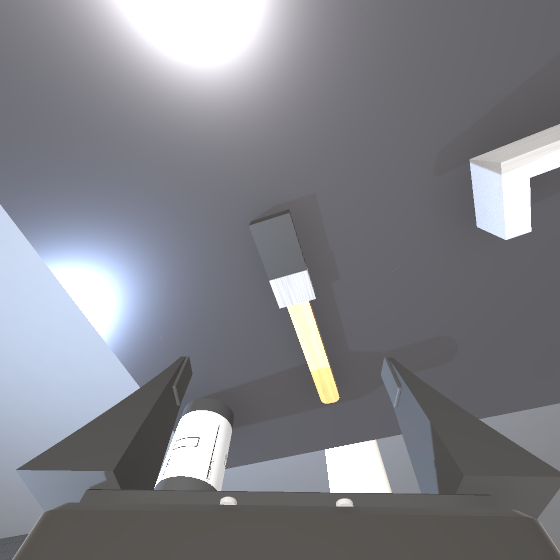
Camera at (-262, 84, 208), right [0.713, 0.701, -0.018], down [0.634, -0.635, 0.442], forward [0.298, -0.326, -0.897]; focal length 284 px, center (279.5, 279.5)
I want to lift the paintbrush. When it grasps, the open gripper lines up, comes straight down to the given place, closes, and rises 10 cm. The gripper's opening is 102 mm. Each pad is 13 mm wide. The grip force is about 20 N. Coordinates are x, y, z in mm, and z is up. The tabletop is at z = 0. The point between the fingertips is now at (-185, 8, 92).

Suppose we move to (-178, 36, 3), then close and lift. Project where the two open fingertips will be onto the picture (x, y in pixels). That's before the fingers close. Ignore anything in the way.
(254, 271) and (383, 270)

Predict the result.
It's held firmly, and lifts cleanly.
